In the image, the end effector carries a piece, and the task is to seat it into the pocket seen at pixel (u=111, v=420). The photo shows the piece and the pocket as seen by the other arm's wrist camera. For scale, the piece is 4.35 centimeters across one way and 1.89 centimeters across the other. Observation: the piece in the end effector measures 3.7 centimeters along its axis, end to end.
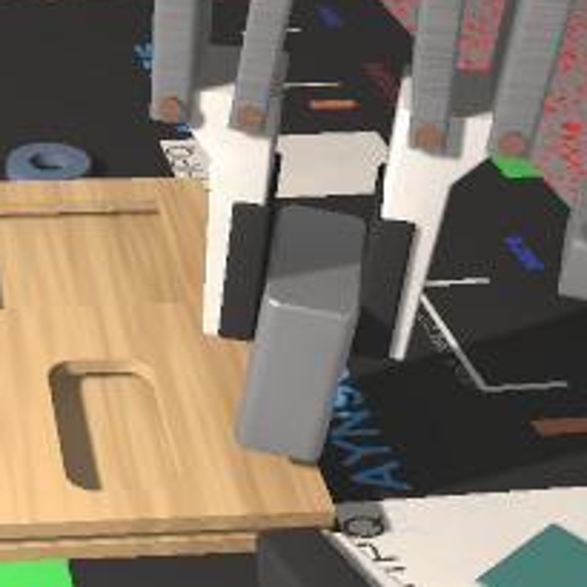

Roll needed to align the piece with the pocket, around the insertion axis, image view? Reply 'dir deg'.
ccw 18
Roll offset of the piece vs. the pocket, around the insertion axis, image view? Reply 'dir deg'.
cw 18
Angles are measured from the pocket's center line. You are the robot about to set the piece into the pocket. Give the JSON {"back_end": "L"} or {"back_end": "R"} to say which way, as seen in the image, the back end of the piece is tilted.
{"back_end": "R"}
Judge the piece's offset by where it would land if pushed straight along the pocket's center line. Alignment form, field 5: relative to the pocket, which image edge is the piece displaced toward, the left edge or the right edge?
Right edge
